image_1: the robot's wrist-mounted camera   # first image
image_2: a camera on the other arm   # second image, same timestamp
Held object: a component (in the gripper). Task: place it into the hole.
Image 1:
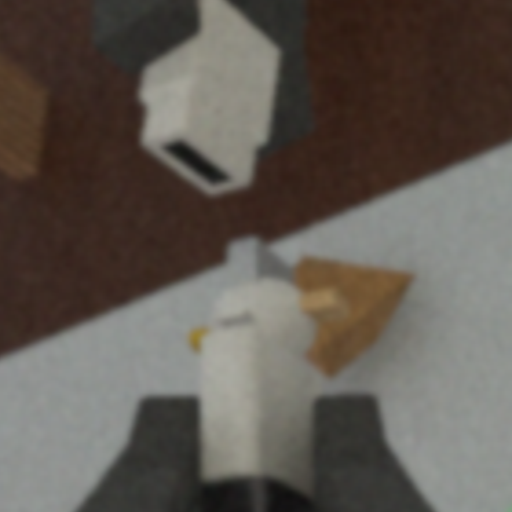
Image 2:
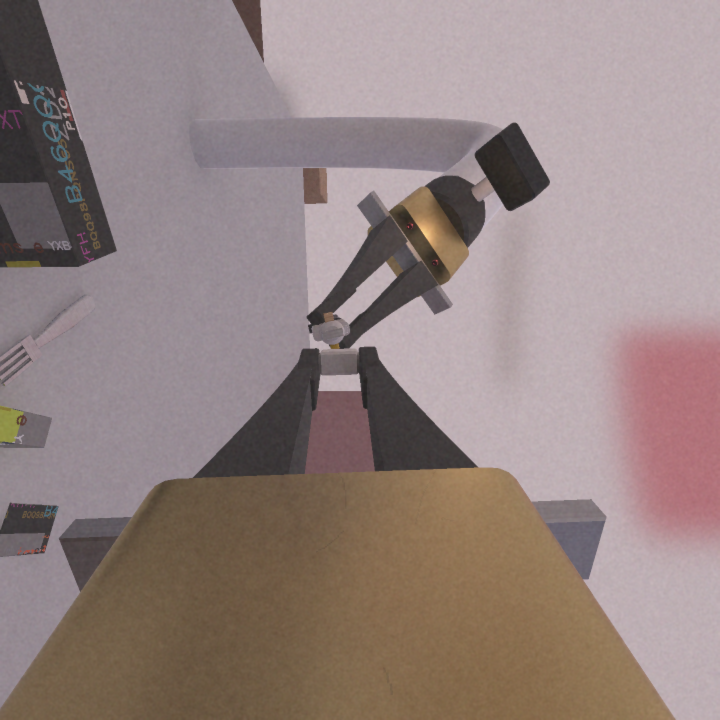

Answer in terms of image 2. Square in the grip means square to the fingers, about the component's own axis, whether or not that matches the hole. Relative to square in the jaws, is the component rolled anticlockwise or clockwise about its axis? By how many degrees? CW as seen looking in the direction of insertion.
27° anticlockwise
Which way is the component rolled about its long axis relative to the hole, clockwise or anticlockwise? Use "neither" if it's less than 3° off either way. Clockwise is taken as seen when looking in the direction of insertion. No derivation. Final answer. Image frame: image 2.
clockwise
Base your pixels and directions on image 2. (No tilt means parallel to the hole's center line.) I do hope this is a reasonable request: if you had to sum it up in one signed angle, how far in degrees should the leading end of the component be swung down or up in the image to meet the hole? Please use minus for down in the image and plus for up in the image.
+5°
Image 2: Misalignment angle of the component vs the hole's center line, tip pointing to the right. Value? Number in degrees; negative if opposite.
6
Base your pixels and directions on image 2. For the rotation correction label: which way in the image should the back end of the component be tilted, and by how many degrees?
Right, 6°
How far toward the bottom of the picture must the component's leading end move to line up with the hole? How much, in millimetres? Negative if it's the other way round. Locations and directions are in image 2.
11.7
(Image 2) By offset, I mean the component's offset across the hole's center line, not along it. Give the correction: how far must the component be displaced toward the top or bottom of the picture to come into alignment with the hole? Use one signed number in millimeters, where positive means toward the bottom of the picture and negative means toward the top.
+11.7 mm
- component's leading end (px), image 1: (262, 256)
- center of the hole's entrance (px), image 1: (197, 163)
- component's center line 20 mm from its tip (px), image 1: (263, 393)
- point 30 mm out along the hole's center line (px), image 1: (166, 353)
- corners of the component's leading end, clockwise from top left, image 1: (231, 242), (256, 237), (293, 268), (269, 273)
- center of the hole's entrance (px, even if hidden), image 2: (339, 358)
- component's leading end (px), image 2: (333, 334)
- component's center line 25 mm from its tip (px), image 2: (330, 329)
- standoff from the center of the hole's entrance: 15.8 mm
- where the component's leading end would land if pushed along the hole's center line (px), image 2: (332, 335)
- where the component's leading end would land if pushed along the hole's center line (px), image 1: (276, 156)
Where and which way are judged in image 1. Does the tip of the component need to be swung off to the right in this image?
Yes.
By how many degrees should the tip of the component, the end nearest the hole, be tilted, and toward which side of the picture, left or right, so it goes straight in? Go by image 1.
7° to the right
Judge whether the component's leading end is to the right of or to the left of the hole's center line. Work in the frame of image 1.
right
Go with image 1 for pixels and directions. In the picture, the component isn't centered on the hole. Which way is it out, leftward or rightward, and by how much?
Rightward, 11.0 mm
